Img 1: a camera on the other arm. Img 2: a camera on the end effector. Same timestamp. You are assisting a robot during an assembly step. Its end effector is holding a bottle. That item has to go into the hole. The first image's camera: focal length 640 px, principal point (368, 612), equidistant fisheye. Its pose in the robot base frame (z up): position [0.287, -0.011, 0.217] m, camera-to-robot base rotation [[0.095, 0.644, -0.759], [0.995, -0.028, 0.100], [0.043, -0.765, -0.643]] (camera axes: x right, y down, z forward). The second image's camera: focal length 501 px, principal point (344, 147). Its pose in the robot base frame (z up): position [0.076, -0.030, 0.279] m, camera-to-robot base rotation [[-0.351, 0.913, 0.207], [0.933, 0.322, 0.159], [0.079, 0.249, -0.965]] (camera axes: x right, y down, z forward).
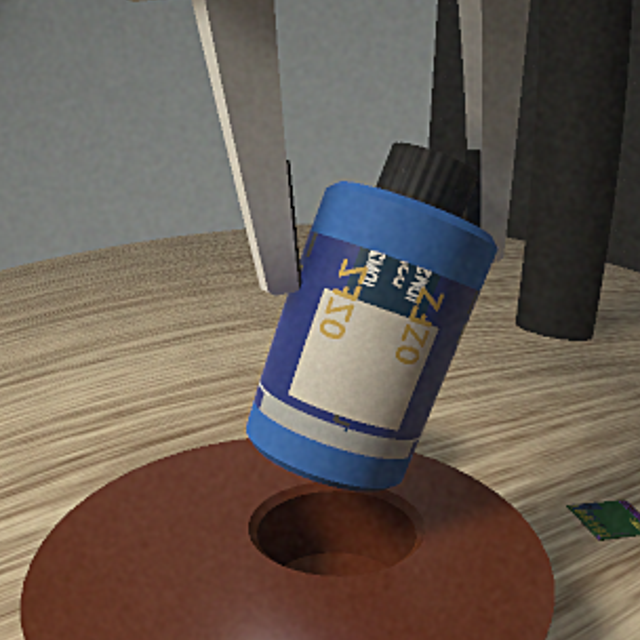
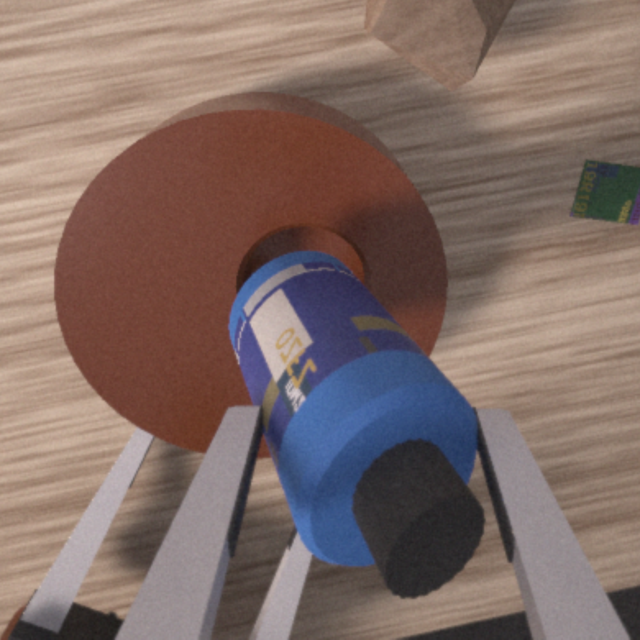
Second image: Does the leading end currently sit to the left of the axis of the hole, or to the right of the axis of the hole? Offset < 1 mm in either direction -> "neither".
Left
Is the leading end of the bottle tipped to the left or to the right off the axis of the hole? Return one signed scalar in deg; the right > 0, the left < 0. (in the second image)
-19.1
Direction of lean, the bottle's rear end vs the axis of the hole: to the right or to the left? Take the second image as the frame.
Right
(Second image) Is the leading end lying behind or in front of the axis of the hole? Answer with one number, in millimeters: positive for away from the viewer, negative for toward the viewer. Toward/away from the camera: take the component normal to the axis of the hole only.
-2.4
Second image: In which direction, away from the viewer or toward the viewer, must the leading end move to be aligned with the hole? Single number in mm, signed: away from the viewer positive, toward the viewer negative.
2.4
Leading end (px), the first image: (323, 457)
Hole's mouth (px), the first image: (336, 523)
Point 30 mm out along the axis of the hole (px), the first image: (339, 408)
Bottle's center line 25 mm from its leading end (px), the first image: (359, 356)
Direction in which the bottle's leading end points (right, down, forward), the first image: [-0.34, 0.80, 0.50]
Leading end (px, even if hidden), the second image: (294, 309)
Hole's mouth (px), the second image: (304, 285)
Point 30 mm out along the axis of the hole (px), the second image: (304, 344)
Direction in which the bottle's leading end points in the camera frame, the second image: [-0.40, -0.24, 0.88]
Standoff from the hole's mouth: 17.3 mm
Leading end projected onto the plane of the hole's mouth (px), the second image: (295, 279)
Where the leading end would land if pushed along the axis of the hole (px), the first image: (322, 520)
